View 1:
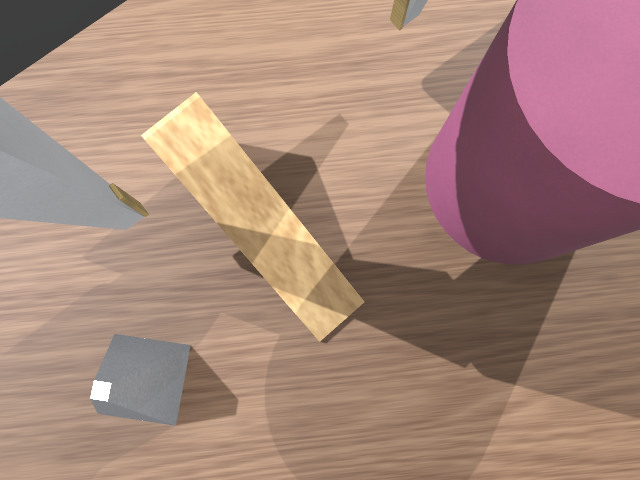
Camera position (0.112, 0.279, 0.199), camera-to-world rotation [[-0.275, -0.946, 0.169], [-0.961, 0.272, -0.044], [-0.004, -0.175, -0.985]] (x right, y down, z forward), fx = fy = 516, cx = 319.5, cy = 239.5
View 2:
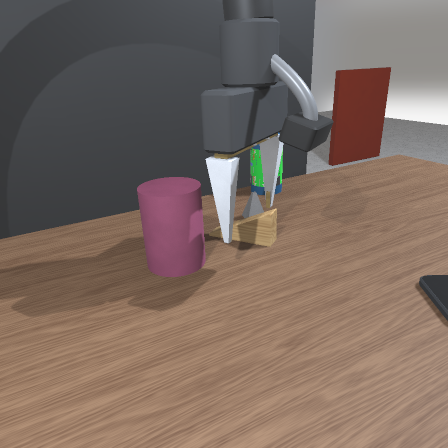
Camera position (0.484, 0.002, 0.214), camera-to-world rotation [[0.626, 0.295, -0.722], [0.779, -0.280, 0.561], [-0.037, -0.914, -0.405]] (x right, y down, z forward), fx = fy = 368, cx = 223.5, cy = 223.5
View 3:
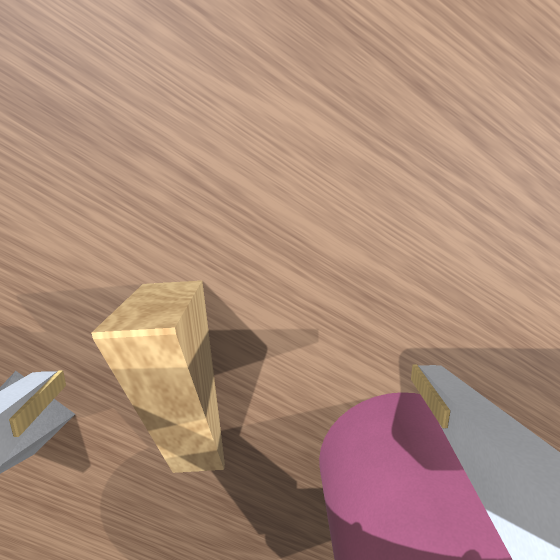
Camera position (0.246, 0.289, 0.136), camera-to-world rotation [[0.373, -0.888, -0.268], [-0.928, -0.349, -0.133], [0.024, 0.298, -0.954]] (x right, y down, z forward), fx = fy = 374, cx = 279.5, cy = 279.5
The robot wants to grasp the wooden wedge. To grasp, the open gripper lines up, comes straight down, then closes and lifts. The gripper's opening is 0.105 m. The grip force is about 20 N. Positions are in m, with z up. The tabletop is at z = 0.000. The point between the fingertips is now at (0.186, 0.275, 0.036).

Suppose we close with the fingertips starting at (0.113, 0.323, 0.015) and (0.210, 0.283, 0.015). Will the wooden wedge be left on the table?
No.
